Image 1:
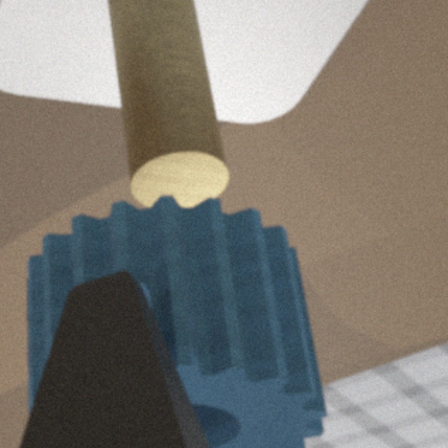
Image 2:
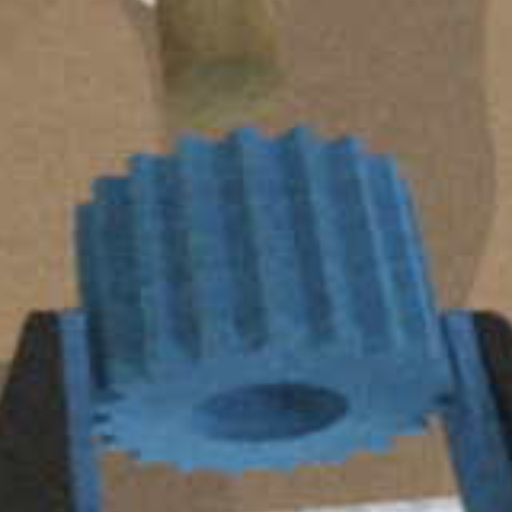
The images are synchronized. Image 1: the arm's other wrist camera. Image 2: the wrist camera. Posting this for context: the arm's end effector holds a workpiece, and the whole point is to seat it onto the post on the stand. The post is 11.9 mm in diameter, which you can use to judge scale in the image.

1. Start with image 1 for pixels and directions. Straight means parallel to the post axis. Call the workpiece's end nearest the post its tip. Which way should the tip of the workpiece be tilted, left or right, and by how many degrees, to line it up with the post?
Left, 2 degrees

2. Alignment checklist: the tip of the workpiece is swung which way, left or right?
right

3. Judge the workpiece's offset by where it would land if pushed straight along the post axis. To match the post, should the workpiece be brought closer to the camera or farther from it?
Closer

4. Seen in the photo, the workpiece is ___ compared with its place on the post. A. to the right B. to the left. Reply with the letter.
B
